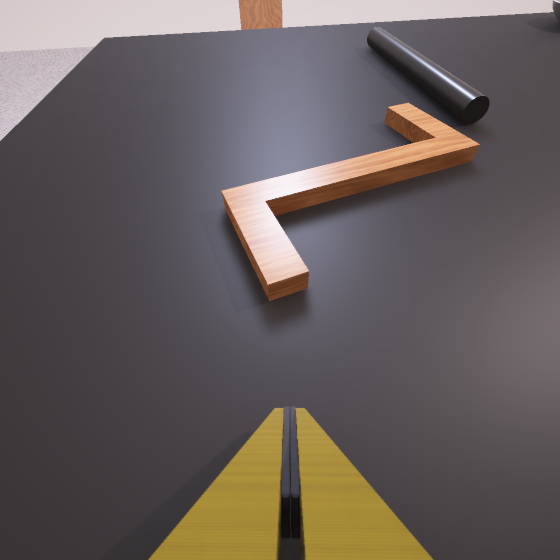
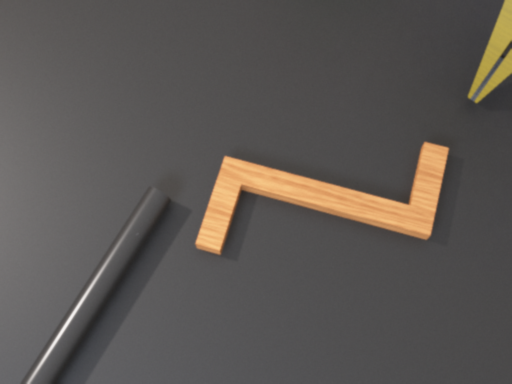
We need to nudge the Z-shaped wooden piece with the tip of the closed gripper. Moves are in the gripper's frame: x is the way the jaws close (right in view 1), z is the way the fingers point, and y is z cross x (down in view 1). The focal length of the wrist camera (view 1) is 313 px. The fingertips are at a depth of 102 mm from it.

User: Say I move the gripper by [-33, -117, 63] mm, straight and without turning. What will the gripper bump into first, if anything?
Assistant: Nothing
